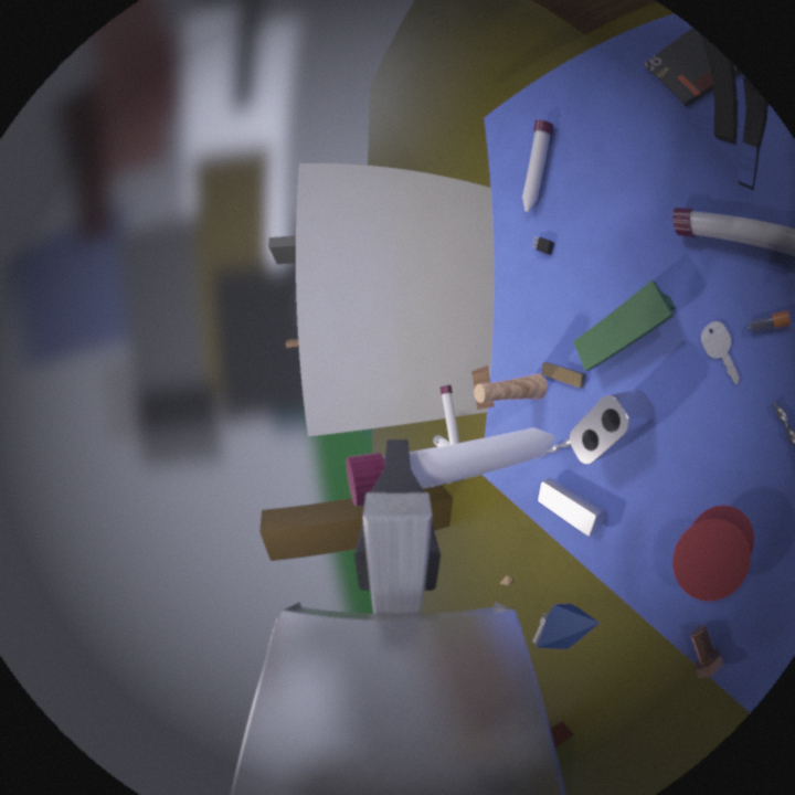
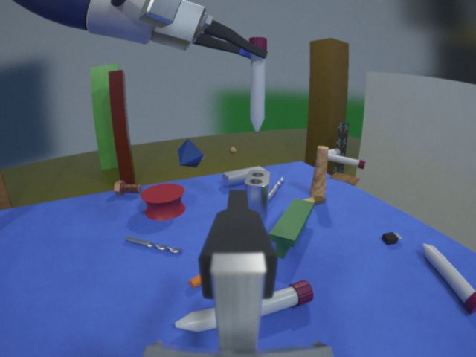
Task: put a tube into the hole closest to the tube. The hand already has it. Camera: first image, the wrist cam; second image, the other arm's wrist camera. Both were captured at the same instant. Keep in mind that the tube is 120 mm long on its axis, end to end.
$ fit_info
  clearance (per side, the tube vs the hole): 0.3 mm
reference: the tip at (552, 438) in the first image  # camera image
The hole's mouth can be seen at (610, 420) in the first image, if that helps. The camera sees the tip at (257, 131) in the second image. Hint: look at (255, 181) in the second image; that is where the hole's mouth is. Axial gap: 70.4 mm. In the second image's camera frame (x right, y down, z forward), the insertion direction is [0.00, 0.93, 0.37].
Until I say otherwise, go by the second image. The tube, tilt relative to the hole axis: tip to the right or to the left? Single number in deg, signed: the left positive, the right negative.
0
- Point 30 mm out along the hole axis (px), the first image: (589, 427)
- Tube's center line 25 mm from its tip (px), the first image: (523, 446)
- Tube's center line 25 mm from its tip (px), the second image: (257, 111)
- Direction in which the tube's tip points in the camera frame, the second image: [0.00, 0.93, 0.37]
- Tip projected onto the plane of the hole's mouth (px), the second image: (255, 181)
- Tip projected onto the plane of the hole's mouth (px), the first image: (611, 420)
